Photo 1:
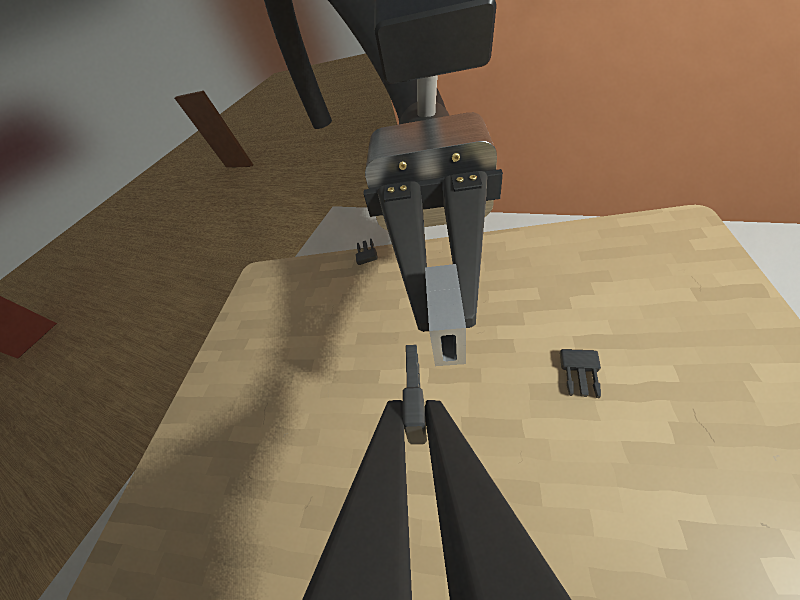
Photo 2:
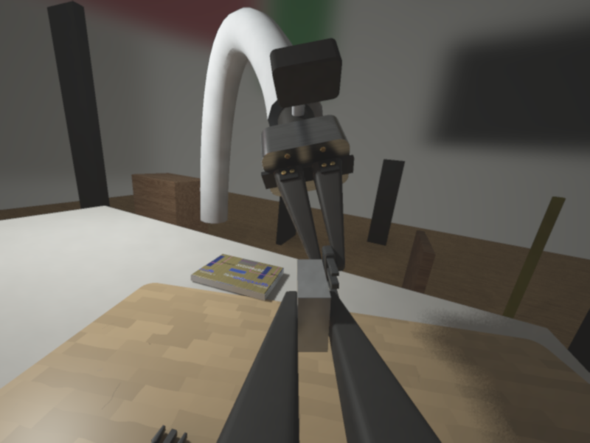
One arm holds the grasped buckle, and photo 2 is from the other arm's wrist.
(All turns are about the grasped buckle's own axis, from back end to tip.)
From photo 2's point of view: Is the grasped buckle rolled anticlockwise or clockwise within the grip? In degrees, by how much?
clockwise, 7 degrees
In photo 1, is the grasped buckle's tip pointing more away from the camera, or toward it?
away
